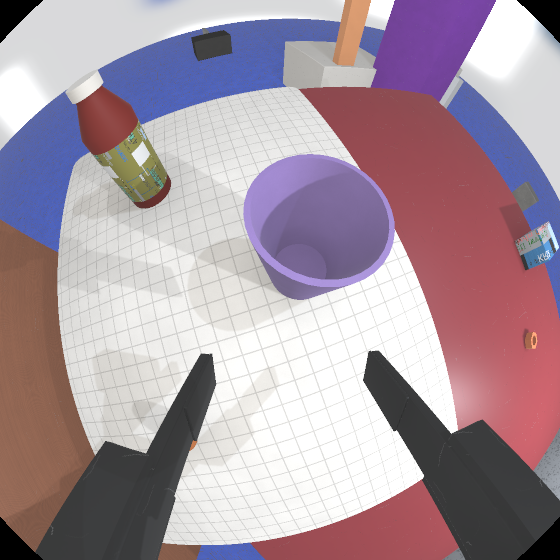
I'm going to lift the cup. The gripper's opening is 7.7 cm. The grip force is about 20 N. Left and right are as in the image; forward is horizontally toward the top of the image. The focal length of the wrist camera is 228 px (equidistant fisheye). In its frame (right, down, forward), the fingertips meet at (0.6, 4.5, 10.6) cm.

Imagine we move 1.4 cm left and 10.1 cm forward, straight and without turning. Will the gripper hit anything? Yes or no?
Yes
